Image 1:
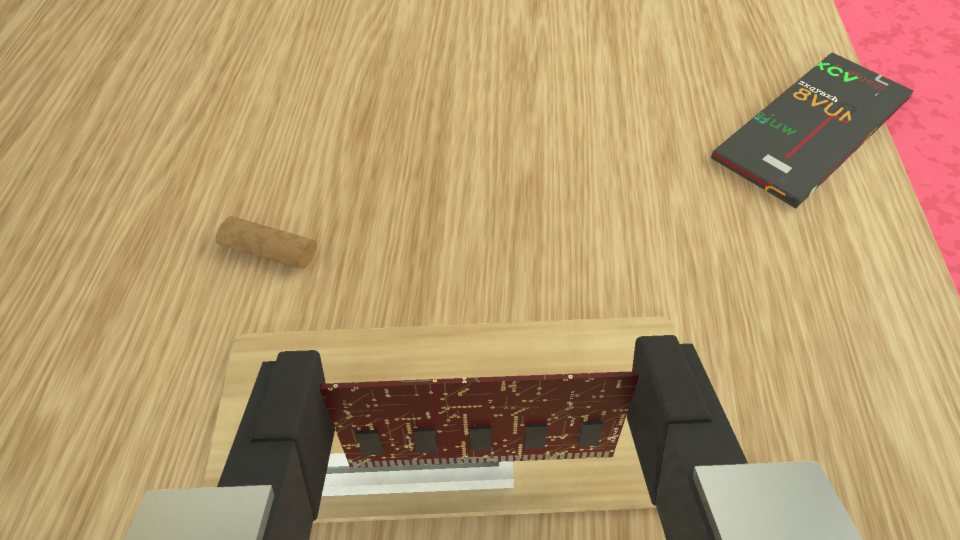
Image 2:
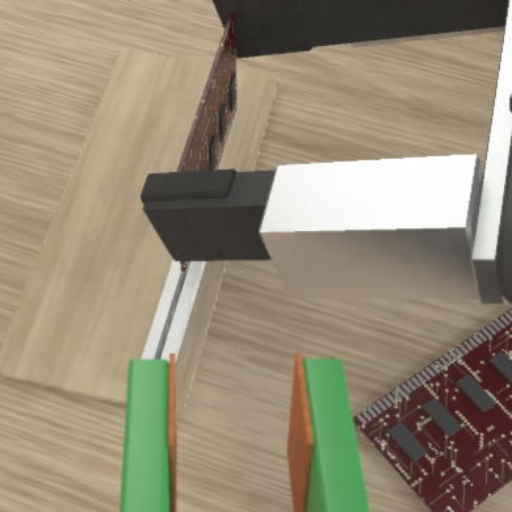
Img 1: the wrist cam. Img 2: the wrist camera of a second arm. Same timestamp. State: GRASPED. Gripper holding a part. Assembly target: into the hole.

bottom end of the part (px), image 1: (481, 460)
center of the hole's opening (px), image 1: (369, 468)
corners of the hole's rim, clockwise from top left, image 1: (244, 470), (495, 459), (495, 466), (242, 477)
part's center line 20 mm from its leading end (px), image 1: (480, 426)
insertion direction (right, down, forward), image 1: [0.02, 0.60, 0.80]
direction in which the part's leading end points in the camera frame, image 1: [0.01, 0.63, 0.77]
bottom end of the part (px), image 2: (210, 185)
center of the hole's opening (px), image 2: (185, 266)
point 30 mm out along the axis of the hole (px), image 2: (183, 210)
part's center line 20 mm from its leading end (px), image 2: (208, 145)
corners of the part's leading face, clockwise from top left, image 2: (231, 111), (236, 111), (186, 268), (182, 267)
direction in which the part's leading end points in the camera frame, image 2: [0.05, 0.50, 0.87]
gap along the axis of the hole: 3.9 mm
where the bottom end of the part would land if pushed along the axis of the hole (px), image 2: (210, 193)
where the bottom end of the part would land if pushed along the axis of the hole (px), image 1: (481, 465)
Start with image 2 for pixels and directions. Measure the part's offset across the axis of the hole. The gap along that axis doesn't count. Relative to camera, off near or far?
Far
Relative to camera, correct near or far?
Near
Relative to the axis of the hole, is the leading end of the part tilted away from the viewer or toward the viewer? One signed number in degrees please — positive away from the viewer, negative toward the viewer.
-0.9
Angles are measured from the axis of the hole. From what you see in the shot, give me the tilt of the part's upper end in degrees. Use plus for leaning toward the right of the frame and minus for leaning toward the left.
-2.1°
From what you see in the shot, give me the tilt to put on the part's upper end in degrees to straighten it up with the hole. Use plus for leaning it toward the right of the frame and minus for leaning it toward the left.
2.1°
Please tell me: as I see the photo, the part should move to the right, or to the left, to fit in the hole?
To the left
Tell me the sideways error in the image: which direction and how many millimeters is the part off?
Right, 8.5 mm
